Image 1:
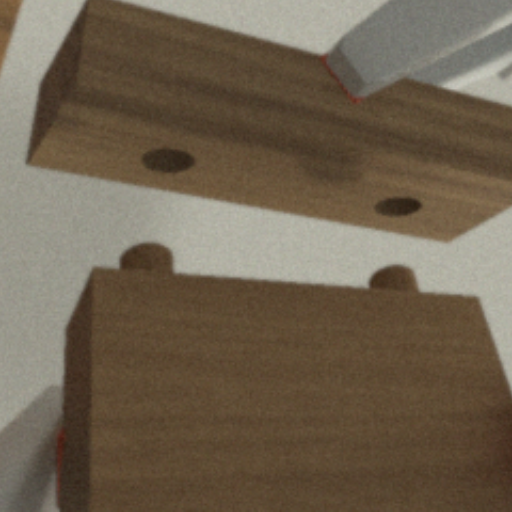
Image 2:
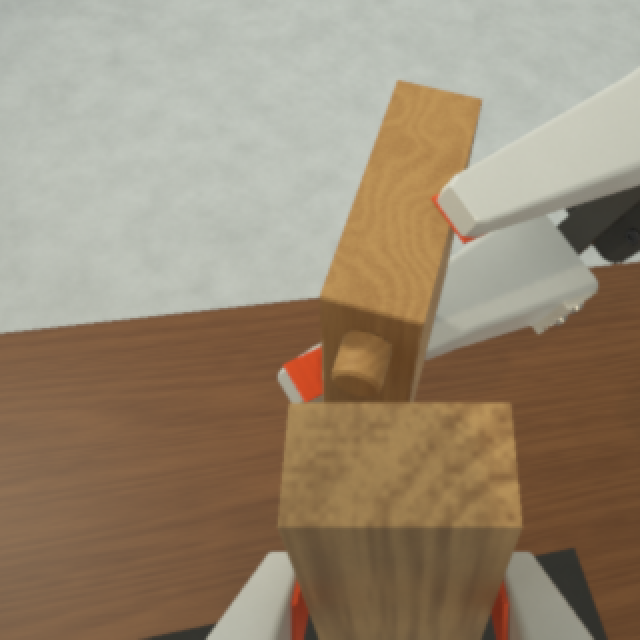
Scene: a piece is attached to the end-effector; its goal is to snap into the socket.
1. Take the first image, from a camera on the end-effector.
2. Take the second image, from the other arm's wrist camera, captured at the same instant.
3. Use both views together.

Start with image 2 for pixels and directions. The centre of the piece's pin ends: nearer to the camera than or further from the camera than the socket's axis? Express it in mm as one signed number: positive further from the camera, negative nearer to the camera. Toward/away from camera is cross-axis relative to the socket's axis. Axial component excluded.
0.4
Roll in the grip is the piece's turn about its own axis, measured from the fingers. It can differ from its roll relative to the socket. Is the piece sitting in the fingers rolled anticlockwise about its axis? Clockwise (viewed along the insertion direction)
no
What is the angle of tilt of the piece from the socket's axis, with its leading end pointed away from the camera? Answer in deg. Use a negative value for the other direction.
2
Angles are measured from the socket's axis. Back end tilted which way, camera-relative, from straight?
Toward the camera.
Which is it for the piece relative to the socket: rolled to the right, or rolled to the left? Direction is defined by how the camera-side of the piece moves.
right
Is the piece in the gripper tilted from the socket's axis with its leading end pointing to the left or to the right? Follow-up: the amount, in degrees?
left, 14°
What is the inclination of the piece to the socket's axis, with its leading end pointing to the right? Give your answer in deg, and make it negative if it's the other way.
-14
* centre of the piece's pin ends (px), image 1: [275, 266]
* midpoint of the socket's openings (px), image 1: [289, 185]
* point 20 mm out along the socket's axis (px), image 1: [291, 299]
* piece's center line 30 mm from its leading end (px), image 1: [305, 446]
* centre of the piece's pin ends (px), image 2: [352, 434]
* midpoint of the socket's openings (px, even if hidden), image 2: [381, 506]
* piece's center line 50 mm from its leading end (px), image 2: [416, 219]
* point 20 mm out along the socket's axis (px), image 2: [382, 397]
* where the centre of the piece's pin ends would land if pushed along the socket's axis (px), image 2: [350, 506]
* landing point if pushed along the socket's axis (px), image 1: [274, 196]
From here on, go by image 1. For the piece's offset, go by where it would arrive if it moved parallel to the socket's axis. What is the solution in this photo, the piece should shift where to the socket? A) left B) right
B
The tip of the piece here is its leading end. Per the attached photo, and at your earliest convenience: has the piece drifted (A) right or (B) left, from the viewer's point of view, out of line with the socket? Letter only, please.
B
